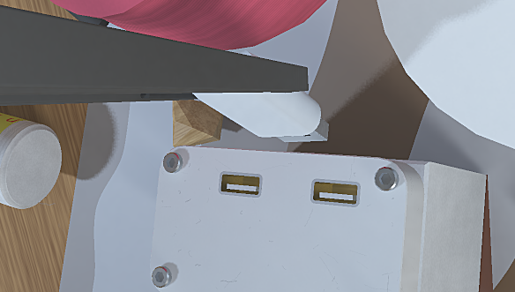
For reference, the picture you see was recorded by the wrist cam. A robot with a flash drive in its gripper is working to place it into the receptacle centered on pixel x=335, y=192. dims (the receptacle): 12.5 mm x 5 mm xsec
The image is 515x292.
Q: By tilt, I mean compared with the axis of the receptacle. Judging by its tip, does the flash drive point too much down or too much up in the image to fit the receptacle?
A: down

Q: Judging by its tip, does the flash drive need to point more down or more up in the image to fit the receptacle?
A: up

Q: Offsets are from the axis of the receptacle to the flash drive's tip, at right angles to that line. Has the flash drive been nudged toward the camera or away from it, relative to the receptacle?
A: Away from it

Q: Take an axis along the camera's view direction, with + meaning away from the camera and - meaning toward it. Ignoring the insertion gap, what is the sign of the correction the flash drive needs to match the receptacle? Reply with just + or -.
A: -

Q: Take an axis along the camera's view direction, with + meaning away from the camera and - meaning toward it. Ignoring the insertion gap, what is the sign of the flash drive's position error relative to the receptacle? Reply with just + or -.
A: +

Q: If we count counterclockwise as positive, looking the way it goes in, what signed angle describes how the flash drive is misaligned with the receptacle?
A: 5°

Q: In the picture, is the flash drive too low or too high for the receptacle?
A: It's too high in the picture.
